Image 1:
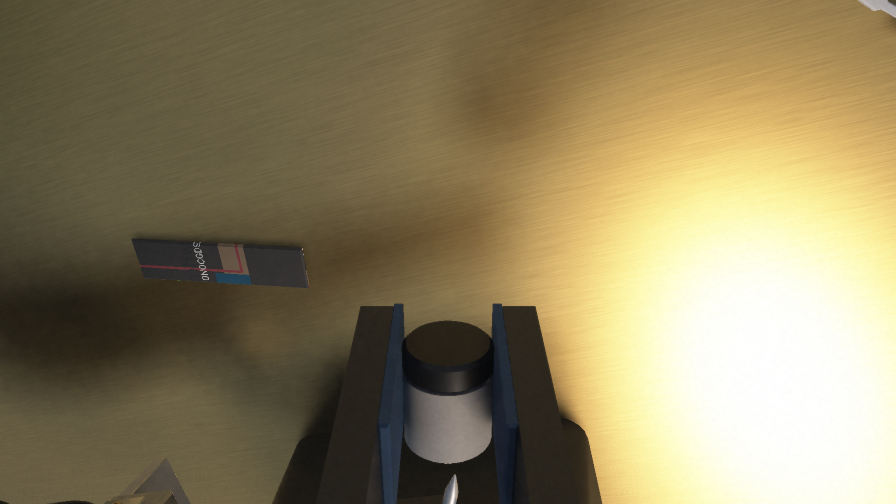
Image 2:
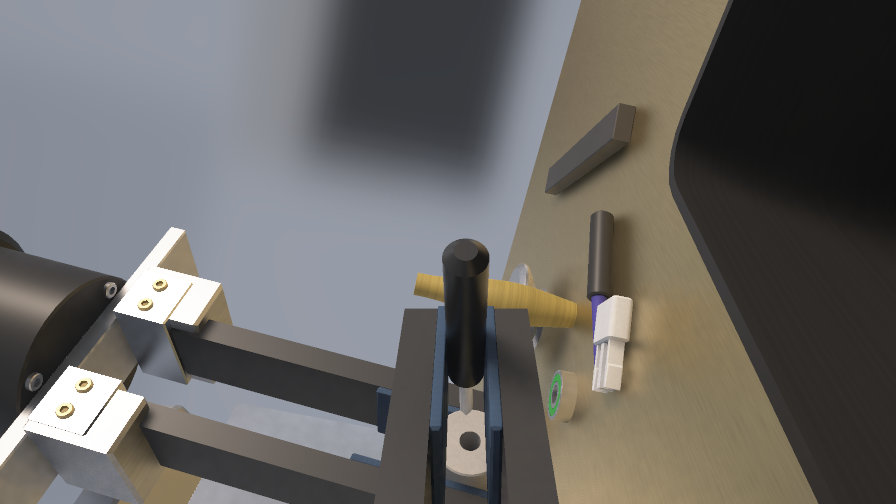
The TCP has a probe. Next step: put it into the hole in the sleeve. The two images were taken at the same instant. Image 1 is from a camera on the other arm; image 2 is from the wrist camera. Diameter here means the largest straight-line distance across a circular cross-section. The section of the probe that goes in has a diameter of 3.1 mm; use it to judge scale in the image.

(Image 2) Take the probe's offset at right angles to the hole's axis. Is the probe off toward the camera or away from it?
away
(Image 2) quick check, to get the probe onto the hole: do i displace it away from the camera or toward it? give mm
toward the camera, 1.9 mm
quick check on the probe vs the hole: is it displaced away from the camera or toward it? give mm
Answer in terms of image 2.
away from the camera, 1.9 mm
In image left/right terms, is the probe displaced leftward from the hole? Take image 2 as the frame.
Yes
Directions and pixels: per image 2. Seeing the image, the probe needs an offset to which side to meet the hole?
The right
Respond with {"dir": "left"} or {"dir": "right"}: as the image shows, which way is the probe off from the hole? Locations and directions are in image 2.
{"dir": "left"}
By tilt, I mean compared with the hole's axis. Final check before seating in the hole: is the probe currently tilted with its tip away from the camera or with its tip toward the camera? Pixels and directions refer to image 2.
It is tilted with its tip 9° away from the camera.
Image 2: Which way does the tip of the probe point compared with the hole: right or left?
Right
